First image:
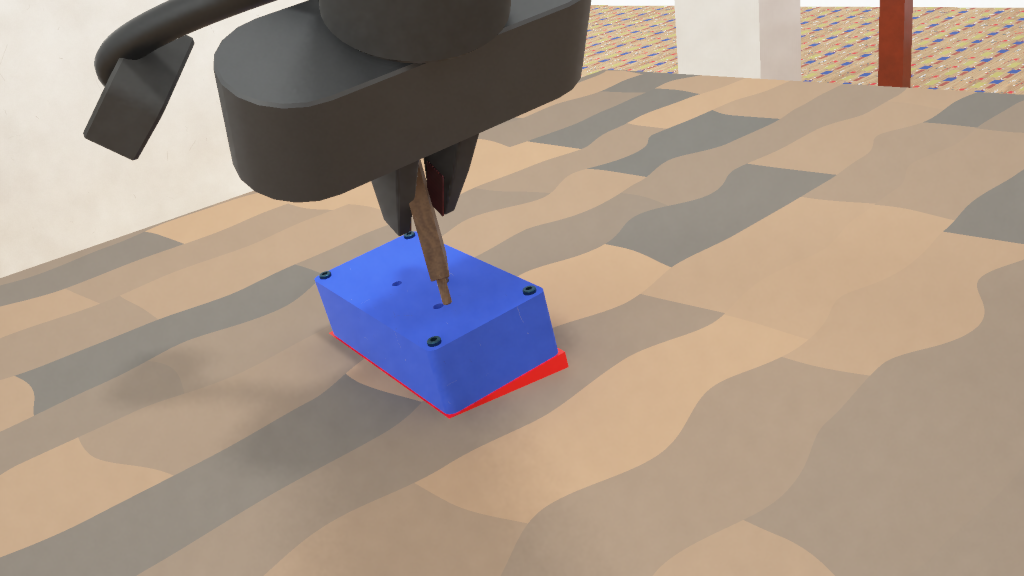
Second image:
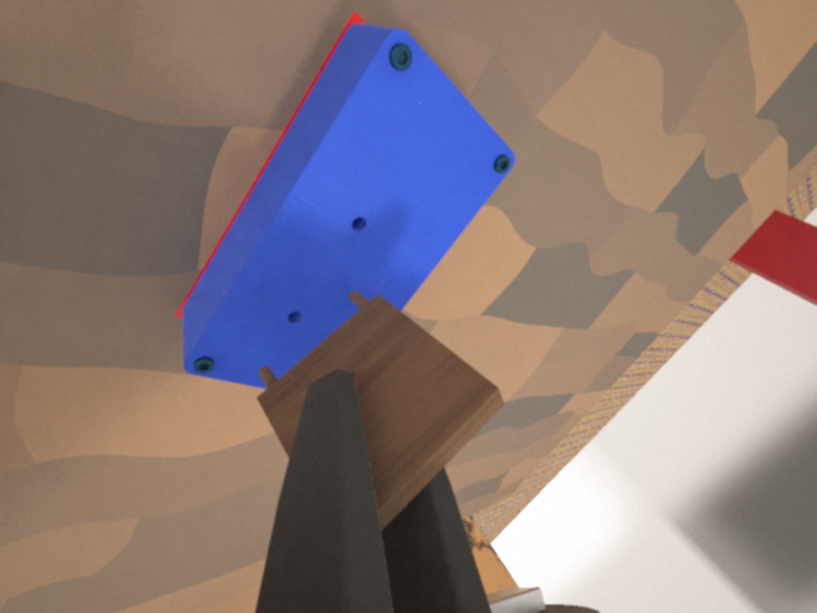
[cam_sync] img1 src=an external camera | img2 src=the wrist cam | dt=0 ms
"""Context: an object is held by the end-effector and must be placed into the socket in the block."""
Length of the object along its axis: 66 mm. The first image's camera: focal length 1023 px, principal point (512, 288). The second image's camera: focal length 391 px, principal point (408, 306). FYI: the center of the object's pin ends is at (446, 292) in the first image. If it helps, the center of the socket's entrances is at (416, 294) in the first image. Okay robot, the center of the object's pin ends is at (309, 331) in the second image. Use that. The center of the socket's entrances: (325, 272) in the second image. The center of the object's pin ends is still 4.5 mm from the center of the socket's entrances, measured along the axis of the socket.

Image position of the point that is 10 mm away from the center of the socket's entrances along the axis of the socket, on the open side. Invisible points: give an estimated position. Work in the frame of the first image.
(411, 275)

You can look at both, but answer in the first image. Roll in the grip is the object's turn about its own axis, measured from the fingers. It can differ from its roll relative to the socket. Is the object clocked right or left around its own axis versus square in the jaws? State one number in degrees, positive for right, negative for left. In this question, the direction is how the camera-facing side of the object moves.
-26

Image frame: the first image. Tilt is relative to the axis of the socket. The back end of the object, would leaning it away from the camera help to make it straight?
No

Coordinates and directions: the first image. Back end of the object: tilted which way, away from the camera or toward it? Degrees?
Away from the camera, 12°

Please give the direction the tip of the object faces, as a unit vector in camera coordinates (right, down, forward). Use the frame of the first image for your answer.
[0.25, 0.94, 0.25]

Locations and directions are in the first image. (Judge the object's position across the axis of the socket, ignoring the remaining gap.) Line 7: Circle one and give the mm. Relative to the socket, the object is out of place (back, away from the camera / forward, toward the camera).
Forward, toward the camera, 16.7 mm

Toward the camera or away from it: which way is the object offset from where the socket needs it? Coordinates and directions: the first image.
Toward

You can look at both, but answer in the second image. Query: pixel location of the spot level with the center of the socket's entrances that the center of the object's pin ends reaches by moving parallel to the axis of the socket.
(306, 323)

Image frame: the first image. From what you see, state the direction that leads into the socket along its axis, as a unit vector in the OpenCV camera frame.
[0.23, 0.87, 0.44]

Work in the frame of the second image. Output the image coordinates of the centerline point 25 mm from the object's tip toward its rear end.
(344, 371)

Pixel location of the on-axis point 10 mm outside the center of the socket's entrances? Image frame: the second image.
(334, 288)

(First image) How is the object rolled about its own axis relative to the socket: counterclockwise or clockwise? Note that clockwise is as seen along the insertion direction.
Clockwise

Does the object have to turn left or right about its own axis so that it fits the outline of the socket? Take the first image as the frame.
Right

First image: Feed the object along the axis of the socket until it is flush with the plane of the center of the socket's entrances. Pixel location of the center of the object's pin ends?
(449, 301)

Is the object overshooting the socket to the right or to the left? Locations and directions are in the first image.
right

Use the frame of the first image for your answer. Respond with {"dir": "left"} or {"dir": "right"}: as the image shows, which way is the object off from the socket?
{"dir": "right"}

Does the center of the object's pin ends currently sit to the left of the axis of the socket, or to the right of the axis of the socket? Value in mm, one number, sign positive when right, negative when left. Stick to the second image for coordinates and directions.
-13.0

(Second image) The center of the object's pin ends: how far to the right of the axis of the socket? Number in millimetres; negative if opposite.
-13.0
